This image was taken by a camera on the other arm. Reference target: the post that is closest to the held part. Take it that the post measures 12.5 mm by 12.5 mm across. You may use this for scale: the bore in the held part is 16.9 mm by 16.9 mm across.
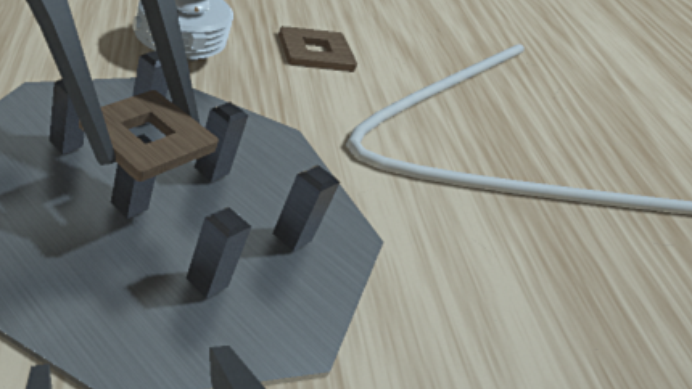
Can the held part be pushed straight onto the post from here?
Yes. It's lined up and straight, so push it straight on.

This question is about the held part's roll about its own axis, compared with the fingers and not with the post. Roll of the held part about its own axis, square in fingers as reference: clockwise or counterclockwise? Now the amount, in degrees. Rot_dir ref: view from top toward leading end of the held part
0 degrees

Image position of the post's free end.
(142, 142)

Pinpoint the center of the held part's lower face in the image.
(146, 138)

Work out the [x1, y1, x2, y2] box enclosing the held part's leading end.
[76, 99, 217, 183]

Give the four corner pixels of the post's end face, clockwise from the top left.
(128, 139), (143, 133), (156, 144), (140, 150)

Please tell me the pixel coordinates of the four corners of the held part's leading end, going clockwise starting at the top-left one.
(76, 125), (152, 99), (217, 150), (138, 183)

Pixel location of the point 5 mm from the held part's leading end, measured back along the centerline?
(148, 128)

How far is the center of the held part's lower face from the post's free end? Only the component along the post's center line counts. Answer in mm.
1 mm

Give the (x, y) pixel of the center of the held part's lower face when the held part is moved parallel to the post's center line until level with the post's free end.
(145, 140)
